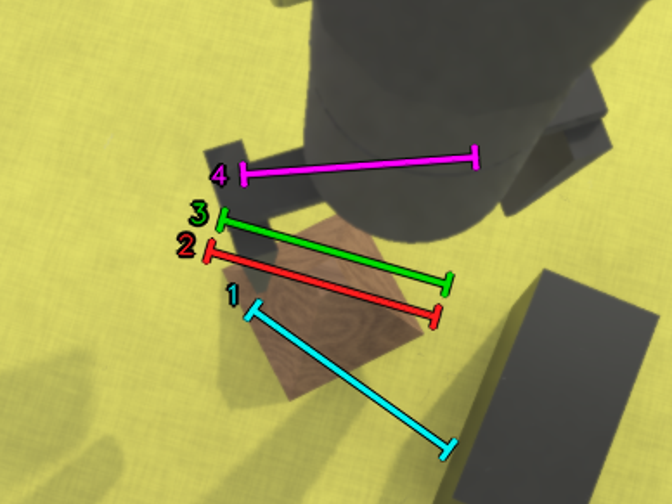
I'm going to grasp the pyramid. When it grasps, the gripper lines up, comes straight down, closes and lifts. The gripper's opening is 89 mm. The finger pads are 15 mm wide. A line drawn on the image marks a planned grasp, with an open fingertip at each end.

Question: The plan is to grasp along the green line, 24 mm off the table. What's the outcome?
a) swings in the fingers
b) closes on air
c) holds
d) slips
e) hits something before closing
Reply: d
